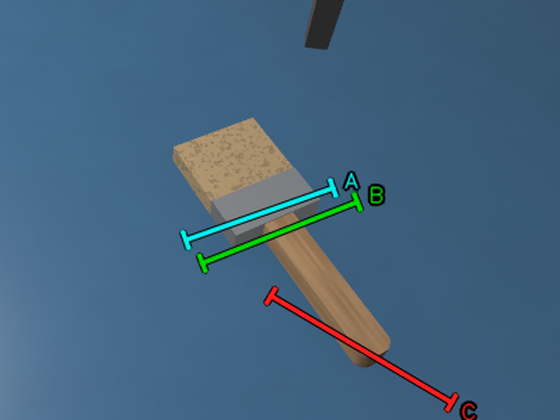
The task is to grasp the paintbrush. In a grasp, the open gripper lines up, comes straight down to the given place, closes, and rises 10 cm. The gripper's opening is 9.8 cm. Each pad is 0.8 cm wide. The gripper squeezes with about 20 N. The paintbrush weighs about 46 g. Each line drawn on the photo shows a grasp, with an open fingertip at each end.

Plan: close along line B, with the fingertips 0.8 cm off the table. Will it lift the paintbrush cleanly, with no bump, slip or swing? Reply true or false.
true
